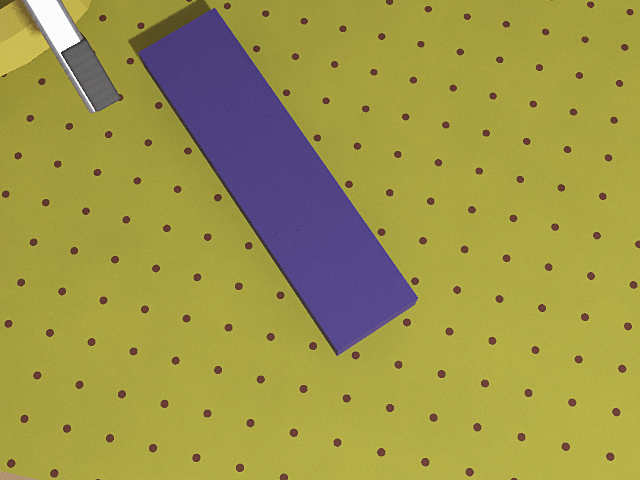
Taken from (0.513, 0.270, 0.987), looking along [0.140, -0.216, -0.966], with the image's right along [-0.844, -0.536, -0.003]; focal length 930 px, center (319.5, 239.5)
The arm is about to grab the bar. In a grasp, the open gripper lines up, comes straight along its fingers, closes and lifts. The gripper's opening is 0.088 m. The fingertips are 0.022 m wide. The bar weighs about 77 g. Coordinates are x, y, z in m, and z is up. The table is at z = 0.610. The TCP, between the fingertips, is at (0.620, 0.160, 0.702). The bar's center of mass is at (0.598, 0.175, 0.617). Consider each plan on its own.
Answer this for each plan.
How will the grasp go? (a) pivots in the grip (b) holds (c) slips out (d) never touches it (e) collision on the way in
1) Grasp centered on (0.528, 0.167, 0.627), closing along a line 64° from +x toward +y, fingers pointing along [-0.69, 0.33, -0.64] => e
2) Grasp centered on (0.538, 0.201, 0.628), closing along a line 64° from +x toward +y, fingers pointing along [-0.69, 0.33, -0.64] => b
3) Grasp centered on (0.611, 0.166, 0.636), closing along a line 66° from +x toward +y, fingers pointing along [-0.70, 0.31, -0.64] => d
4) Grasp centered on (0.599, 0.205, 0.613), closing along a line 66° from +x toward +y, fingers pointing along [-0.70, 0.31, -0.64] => e
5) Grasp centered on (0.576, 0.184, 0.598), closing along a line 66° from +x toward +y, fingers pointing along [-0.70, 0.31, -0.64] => e
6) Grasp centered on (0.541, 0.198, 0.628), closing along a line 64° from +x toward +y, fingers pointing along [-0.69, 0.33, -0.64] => b
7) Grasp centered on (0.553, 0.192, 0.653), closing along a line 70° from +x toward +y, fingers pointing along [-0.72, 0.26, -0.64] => d
